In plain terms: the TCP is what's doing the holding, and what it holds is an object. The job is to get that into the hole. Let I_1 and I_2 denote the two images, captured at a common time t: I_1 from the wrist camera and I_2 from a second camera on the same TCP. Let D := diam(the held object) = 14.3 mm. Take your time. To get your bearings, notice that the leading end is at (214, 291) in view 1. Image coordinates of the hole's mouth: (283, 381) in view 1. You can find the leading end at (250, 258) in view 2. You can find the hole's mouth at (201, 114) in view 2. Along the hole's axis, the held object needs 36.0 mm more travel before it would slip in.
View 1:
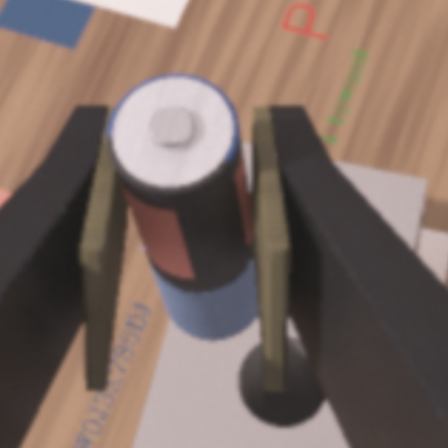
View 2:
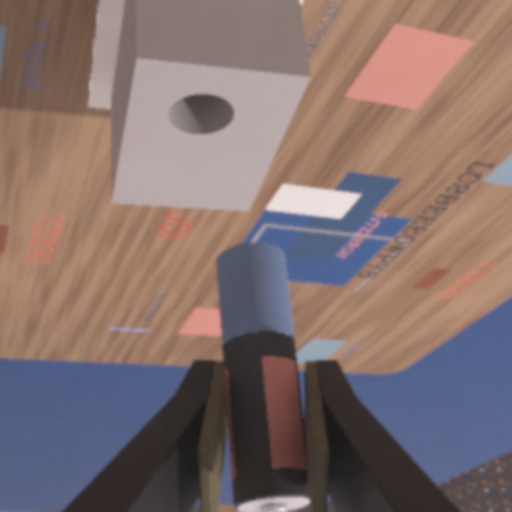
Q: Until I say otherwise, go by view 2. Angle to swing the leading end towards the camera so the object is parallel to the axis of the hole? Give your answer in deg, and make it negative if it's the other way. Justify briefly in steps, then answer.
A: If it were straight, the object would be seen about 63° from end-on
It's seen about 62° from end-on
Its tail end leans 63 - 62 = 1° closer to the camera, so its leading end points farther from the camera
=> 1

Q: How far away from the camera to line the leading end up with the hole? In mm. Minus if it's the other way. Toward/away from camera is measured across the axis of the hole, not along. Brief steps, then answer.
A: View 2: leading end at (250, 258), hole at (201, 114)
View 1: leading end at (214, 291), hole at (283, 381)
Let g be the gap along the axis, d the offset away from view 2's camera, and s the offset to the right in view 2
s ≈ 8.1 mm
In view 2 it looks 29.5 mm out along the axis: 0.79 g + 0.61 d - 0.02 s = 29.5
In view 1 it looks 13.0 mm out along the axis: 0.29 g + 0.95 d + 0.11 s = 13.0
Solving: g = 36.2 mm, d = 1.7 mm
=> -1.7
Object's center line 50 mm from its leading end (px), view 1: (172, 130)
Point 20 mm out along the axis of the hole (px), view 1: (278, 340)
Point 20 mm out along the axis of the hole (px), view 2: (206, 190)
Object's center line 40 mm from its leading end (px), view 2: (268, 449)
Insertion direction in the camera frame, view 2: [-0.09, -0.89, 0.45]
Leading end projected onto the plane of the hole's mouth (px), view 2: (237, 117)
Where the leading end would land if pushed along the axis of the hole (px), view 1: (233, 370)

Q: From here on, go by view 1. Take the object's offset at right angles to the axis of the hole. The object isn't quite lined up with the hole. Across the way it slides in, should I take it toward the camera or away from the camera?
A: toward

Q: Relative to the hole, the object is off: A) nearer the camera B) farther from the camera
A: B

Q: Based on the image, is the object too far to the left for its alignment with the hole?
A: Yes

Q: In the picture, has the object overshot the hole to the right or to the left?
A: It has overshot to the left.
